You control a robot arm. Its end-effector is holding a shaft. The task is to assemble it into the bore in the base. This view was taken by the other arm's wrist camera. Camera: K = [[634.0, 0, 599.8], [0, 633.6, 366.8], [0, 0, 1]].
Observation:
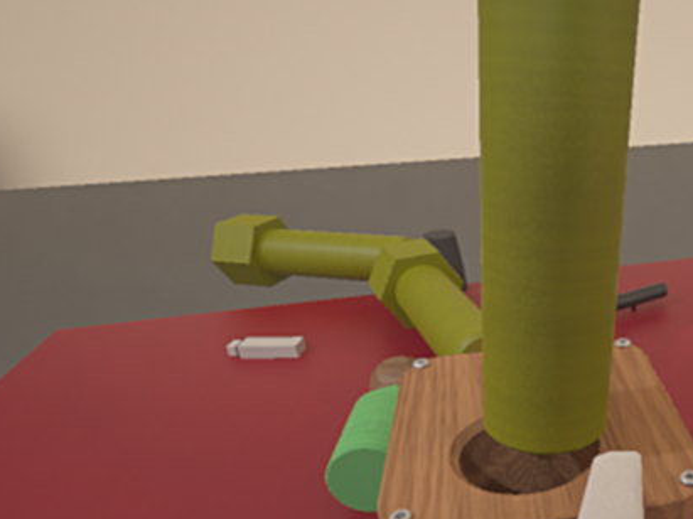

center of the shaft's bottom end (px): (545, 426)
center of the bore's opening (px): (525, 446)
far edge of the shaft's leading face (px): (542, 402)
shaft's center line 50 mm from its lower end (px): (552, 215)
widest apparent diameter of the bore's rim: 134 px
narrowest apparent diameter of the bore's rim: 77 px
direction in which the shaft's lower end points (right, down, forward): [-0.06, 0.91, 0.42]
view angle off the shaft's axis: 60°
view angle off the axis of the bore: 55°
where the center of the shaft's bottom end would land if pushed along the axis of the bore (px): (545, 434)

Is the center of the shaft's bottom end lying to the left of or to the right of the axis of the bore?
right

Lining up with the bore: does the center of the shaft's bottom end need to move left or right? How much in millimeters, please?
left, 5.1 mm

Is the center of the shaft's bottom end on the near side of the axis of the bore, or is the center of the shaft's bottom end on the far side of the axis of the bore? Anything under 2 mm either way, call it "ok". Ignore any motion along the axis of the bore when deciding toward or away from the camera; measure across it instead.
far side

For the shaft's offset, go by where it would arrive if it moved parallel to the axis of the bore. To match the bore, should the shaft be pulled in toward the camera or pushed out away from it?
Pulled in

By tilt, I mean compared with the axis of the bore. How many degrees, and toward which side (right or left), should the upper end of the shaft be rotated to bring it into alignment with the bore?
5° to the left

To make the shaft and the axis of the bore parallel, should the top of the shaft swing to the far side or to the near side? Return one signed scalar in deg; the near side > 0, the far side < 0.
+3

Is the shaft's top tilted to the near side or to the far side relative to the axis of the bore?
far side
